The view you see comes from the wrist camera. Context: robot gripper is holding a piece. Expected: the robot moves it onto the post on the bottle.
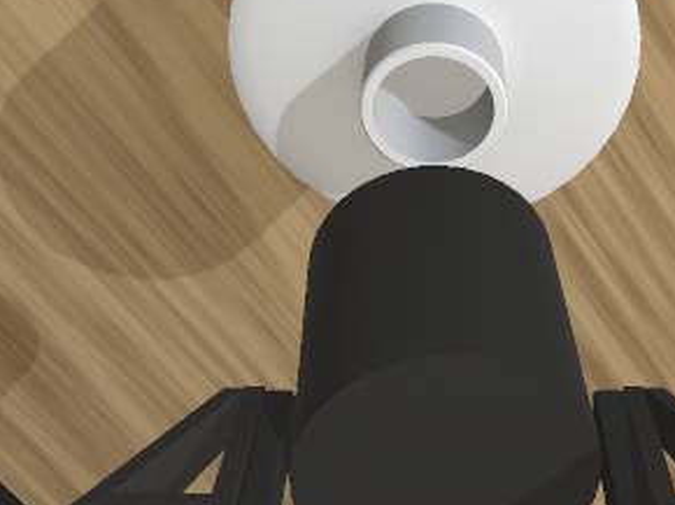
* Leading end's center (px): (431, 267)
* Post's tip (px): (433, 110)
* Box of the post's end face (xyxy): [359, 43, 508, 173]
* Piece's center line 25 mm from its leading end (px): (446, 476)
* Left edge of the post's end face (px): (358, 109)
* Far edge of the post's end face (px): (432, 174)
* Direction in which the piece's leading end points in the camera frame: [-0.06, -0.40, 0.91]
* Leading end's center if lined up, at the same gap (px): (431, 243)
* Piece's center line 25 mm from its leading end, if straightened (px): (427, 477)
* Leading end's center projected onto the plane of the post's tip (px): (433, 131)
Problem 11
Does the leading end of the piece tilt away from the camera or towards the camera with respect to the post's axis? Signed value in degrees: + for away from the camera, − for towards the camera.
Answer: 0
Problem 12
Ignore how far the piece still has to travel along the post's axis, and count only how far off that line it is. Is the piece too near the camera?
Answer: No
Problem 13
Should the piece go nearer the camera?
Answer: Yes
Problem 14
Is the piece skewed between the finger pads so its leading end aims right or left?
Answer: Left
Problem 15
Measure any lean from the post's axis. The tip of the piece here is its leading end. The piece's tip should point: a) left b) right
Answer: b
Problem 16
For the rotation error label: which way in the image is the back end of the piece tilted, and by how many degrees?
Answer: Right, 3°
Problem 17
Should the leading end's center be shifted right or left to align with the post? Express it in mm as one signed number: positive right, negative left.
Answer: -0.1
